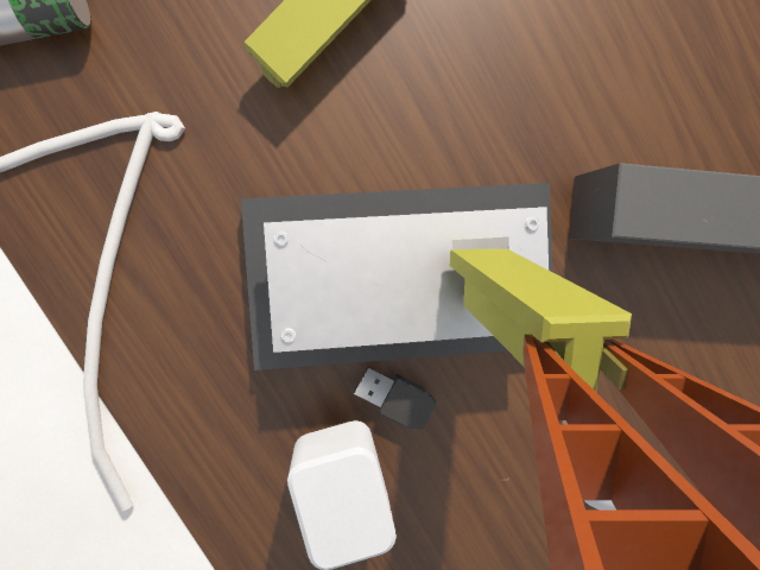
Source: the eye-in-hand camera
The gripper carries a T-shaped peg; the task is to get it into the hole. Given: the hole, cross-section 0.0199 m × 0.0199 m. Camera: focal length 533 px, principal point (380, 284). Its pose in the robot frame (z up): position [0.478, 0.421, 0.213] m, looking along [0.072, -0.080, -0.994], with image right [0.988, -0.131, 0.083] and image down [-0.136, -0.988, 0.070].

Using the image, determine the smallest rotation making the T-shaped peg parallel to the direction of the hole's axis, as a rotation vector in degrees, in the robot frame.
[-12, -2, 0]
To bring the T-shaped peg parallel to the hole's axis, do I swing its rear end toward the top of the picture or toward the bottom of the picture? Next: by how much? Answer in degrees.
up, 10°
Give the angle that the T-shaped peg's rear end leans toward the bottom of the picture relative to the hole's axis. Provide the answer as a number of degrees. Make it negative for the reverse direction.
10
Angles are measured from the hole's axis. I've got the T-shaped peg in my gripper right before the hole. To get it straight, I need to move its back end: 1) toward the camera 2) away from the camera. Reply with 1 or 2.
1
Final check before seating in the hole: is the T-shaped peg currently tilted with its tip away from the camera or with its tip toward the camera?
It is tilted with its tip 6° toward the camera.
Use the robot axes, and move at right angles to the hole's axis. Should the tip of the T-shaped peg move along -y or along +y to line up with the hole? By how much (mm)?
+y, 2.6 mm
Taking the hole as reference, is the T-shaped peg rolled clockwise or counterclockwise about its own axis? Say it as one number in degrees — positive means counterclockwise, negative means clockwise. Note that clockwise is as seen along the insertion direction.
-3
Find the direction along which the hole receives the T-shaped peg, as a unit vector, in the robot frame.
[0.00, 0.00, -1.00]
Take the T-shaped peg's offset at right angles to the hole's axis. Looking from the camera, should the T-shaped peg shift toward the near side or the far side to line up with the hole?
Far side
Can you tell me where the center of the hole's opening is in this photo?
(481, 267)
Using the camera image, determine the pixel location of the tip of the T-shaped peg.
(476, 276)
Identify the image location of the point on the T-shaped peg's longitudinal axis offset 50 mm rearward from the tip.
(540, 326)
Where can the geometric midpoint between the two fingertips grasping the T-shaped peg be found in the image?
(562, 343)
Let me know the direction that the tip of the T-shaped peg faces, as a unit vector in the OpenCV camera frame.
[-0.15, -0.26, 0.95]
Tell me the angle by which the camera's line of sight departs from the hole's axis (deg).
16°
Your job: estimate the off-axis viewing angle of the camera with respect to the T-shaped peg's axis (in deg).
24°
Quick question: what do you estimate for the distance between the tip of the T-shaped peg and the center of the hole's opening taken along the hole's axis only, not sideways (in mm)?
3.4 mm
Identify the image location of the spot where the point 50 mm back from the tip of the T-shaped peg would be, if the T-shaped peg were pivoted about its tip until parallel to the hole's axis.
(529, 287)
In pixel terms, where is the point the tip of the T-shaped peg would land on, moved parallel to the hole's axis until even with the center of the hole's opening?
(473, 276)
